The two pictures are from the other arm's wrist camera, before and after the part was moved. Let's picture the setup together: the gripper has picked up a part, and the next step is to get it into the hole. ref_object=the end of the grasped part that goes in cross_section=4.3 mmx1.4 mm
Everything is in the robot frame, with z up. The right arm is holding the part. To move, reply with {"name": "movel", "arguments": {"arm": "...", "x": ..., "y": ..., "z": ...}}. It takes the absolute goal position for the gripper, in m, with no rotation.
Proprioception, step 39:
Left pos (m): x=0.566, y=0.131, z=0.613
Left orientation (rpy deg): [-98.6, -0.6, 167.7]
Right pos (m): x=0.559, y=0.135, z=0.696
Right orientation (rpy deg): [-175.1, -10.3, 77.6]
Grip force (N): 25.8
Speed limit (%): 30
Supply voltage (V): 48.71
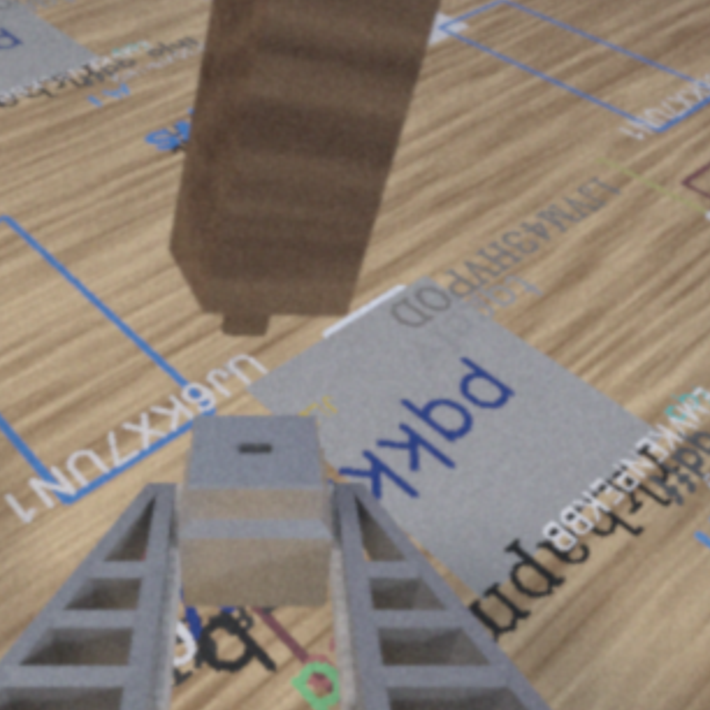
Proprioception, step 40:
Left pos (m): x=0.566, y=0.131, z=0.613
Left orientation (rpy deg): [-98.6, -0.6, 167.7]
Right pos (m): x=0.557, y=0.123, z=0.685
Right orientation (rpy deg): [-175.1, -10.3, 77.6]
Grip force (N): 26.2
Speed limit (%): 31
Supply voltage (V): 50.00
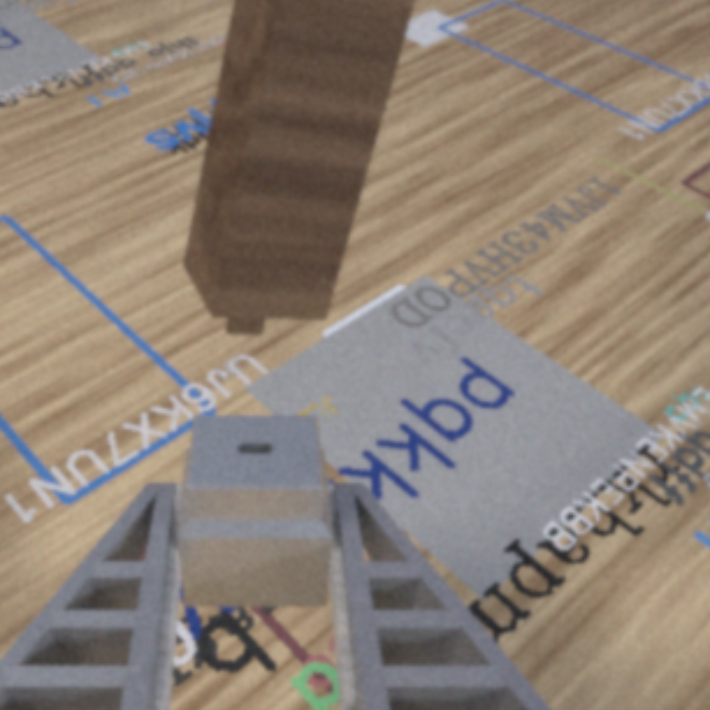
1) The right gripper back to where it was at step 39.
{"name": "movel", "arguments": {"arm": "right", "x": 0.559, "y": 0.135, "z": 0.696}}

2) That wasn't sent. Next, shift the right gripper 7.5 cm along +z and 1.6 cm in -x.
{"name": "movel", "arguments": {"arm": "right", "x": 0.541, "y": 0.123, "z": 0.760}}
